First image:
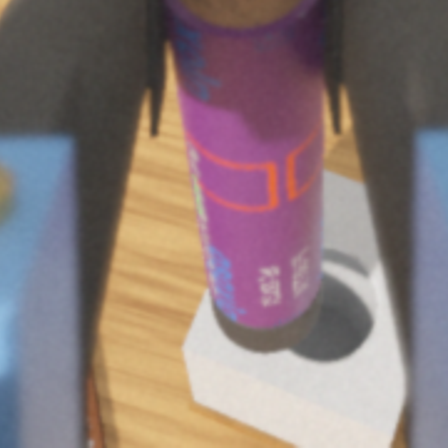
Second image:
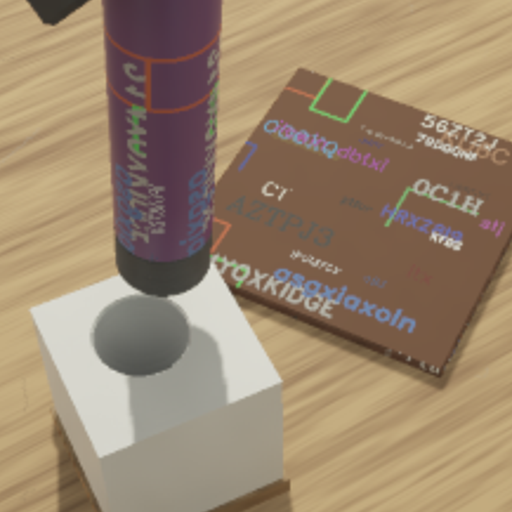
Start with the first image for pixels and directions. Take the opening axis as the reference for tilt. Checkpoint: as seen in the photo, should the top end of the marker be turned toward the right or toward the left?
right
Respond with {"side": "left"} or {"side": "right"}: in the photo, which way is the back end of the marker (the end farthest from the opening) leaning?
{"side": "left"}
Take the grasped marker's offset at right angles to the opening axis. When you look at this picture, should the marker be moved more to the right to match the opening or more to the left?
right
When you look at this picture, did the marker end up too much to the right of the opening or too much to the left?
left
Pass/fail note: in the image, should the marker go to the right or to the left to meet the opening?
To the right
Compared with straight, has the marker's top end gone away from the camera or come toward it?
Away
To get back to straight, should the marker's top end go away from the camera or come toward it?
Toward
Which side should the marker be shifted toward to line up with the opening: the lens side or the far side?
the far side
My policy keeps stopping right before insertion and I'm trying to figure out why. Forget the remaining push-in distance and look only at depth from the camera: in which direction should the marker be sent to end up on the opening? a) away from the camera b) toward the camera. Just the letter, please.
a
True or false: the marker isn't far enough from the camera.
True
